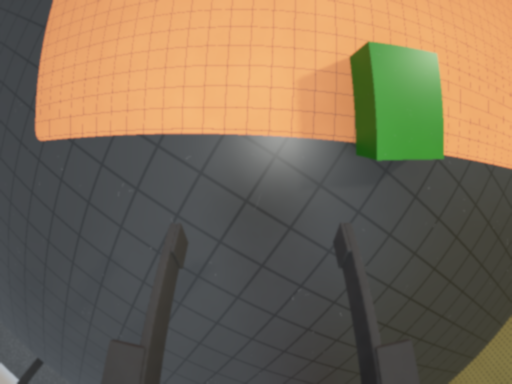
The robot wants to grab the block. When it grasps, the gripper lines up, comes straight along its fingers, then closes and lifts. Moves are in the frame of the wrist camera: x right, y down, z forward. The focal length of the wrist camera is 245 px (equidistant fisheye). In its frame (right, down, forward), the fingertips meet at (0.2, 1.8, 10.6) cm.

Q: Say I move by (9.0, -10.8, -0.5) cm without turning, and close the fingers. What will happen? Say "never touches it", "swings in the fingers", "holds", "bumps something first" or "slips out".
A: never touches it

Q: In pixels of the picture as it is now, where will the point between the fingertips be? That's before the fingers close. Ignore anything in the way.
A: (414, 36)

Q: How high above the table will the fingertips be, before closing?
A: 4.1 cm

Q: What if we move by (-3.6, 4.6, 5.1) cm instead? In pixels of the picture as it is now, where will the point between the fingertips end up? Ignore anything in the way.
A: (206, 286)

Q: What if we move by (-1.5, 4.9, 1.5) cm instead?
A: (231, 317)

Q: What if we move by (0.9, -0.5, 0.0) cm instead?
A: (282, 223)

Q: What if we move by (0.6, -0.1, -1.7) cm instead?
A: (277, 238)

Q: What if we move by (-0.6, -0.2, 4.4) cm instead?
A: (250, 217)

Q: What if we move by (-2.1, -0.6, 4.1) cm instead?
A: (224, 212)

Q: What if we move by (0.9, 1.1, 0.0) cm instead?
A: (279, 259)

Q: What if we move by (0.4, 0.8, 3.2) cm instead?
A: (266, 238)
